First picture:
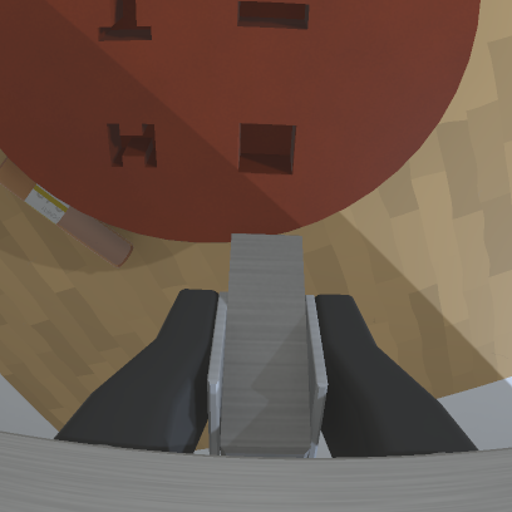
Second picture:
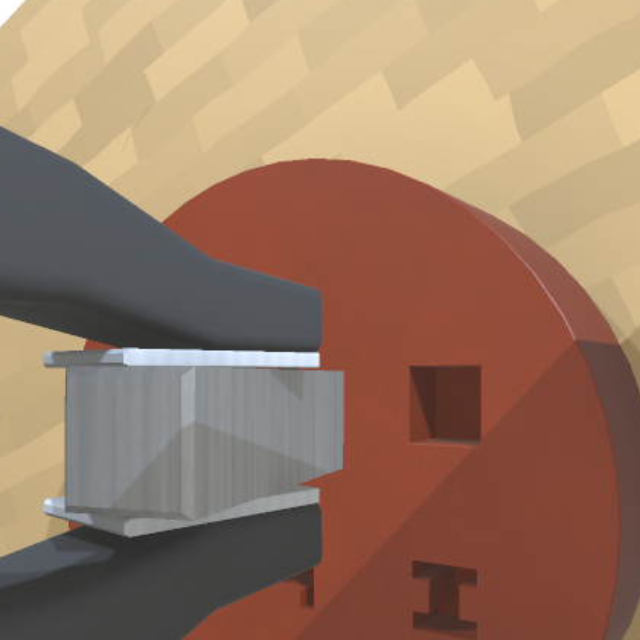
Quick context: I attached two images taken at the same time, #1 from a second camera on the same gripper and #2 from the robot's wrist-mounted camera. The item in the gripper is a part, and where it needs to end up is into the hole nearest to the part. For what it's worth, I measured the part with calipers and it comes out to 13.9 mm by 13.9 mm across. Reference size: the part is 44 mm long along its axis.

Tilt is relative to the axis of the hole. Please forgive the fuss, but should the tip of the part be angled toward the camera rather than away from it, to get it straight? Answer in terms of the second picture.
Yes
